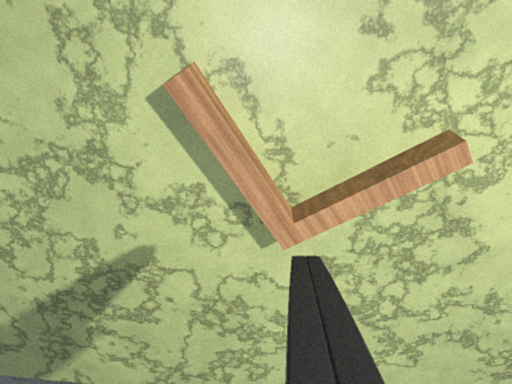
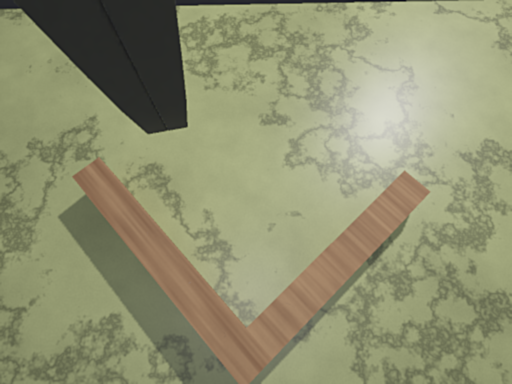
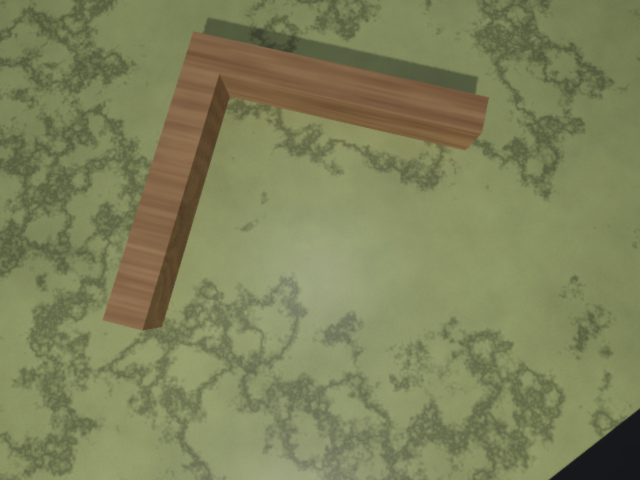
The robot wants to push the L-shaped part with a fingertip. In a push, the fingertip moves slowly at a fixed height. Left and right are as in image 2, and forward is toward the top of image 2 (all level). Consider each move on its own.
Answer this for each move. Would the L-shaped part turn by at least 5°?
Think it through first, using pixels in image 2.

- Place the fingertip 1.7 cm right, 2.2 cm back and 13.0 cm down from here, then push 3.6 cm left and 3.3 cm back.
Center of mass: (247, 260)
Path: (239, 265) to (179, 321)
Looking along the push, its line passes 0.1 cm right of the center of mass.
That leaves almost no lever to turn it.
Answer: No

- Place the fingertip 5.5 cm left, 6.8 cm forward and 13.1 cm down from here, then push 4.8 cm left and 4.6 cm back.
Center of mass: (247, 260)
Path: (144, 143) to (66, 201)
Looking along the push, its line passes 11.6 cm right of the center of mass.
Pushing on the right turns it counterclockwise.
Answer: Yes

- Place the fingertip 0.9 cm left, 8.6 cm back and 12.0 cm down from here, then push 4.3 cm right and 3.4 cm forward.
Center of mass: (247, 260)
Path: (188, 381) to (266, 314)
Looking along the push, its line passes 3.3 cm right of the center of mass.
Pushing on the right turns it counterclockwise.
Answer: Yes

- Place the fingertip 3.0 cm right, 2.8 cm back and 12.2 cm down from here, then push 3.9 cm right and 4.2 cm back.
Center of mass: (247, 260)
Path: (259, 274) to (328, 348)
Looking along the push, its line passes 0.1 cm right of the center of mass.
That leaves almost no lever to turn it.
Answer: No

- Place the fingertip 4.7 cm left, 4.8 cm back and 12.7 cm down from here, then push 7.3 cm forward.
Center of mass: (247, 260)
Path: (132, 308) to (147, 196)
Looking along the push, its line passes 6.9 cm left of the center of mass.
Pushing on the left turns it clockwise.
Answer: Yes

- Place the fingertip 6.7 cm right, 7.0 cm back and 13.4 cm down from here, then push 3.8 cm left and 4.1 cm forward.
Center of mass: (247, 260)
Path: (321, 348) to (258, 278)
Looking along the push, its line passes 0.2 cm left of the center of mass.
That leaves almost no lever to turn it.
Answer: No
